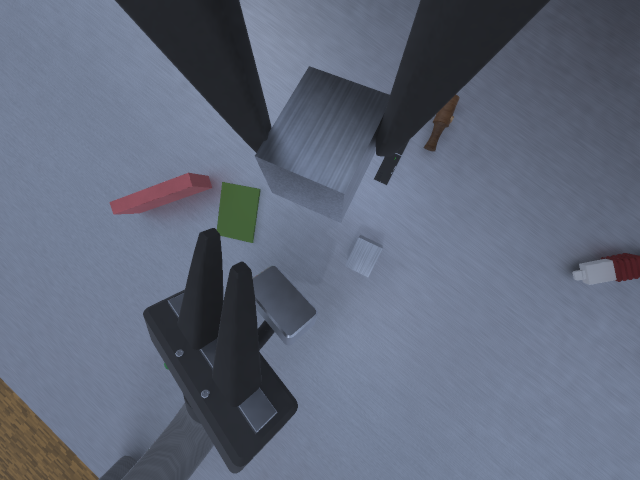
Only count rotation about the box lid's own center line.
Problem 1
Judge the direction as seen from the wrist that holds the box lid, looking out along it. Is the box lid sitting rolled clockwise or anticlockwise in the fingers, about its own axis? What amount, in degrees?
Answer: Clockwise, 26°
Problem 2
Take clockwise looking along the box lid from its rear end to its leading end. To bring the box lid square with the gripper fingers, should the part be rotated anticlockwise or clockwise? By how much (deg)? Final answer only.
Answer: Anticlockwise, 26°
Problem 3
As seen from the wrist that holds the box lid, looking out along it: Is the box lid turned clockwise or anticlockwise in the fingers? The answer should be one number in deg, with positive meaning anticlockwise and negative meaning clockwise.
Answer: -26
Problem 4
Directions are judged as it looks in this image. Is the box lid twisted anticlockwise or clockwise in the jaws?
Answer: Clockwise
